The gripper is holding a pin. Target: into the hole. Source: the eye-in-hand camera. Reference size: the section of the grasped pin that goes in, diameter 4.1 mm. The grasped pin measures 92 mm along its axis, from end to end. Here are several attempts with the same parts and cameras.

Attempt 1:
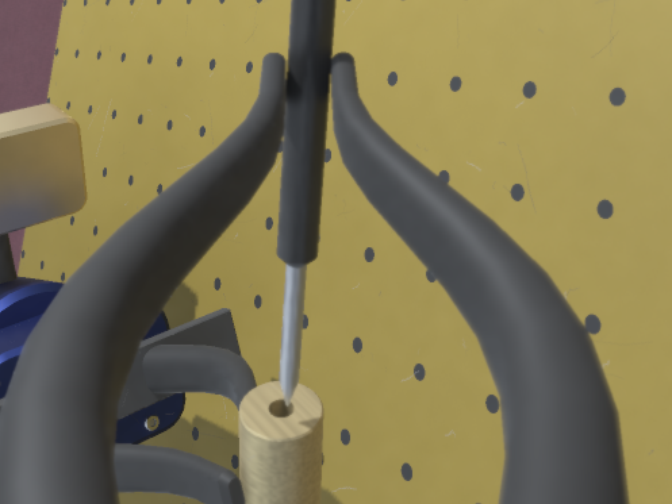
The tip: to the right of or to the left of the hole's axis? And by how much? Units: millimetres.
Right, 1.2 mm

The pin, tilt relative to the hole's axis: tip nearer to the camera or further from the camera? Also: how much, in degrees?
Nearer, 2.3°

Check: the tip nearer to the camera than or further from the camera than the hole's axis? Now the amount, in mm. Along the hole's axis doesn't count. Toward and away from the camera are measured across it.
Nearer, 3.7 mm

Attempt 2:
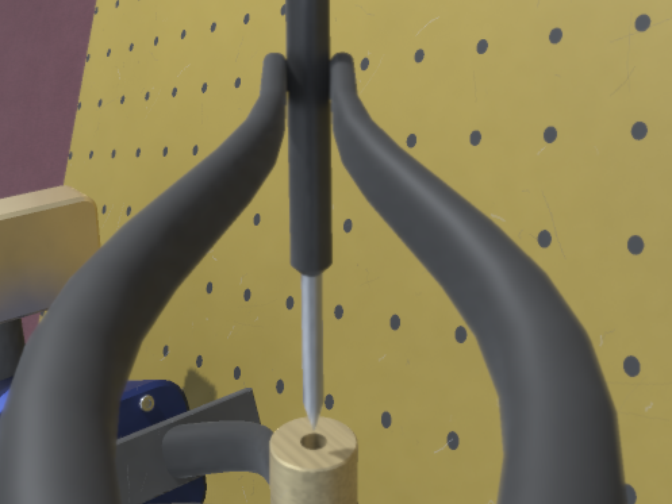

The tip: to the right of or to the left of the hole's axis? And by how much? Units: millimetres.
0.0 mm

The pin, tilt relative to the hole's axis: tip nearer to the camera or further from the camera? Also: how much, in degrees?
0.0°

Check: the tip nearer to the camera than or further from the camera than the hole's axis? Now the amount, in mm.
Nearer, 3.2 mm

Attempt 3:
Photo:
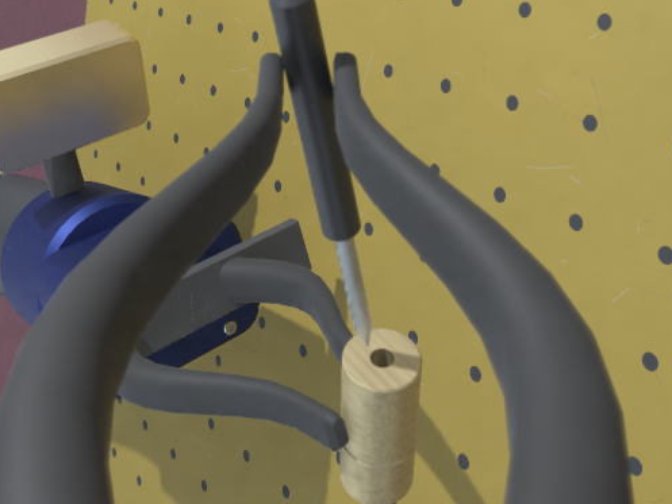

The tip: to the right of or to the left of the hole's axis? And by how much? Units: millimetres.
Left, 3.4 mm

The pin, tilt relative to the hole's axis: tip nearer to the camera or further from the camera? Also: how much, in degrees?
Further, 2.0°

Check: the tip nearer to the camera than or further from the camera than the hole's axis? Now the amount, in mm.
Further, 0.8 mm

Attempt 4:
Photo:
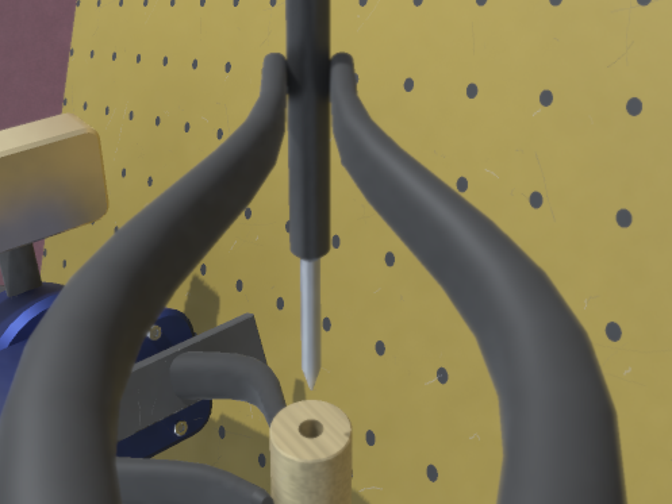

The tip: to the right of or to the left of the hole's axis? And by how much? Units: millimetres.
Right, 0.1 mm

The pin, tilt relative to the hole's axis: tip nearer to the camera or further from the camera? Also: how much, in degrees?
0.0°

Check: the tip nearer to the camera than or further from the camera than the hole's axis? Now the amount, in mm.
Nearer, 0.5 mm

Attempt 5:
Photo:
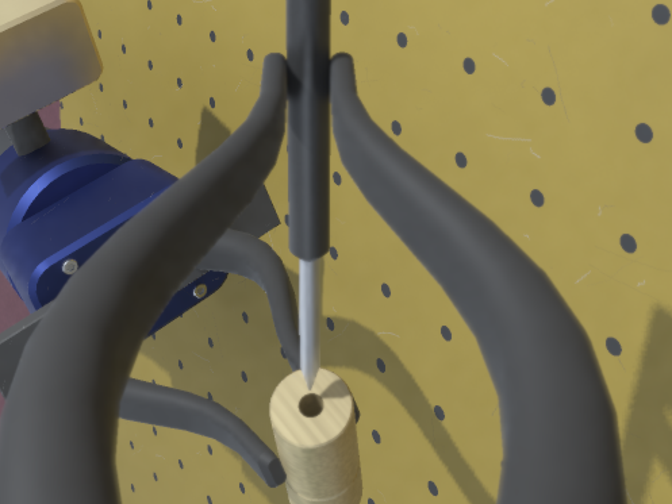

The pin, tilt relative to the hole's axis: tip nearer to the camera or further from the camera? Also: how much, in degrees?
Nearer, 18.7°

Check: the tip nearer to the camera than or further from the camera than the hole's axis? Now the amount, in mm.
Further, 2.0 mm

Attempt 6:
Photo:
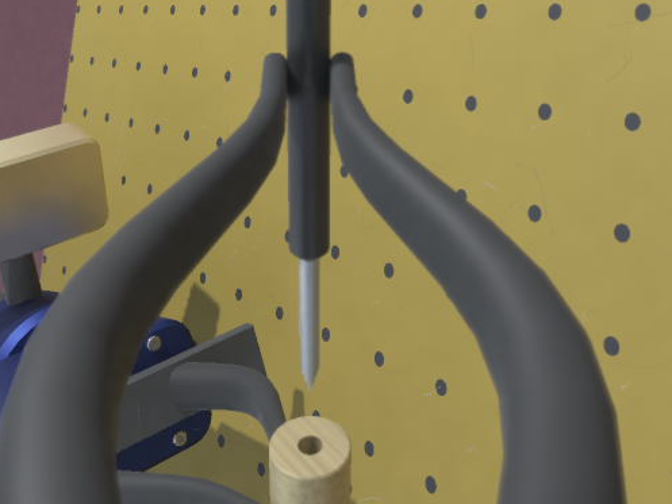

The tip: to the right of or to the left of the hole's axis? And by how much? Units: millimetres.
0.0 mm

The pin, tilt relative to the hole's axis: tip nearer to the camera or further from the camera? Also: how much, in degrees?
0.0°

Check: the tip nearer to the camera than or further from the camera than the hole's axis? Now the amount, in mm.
0.0 mm
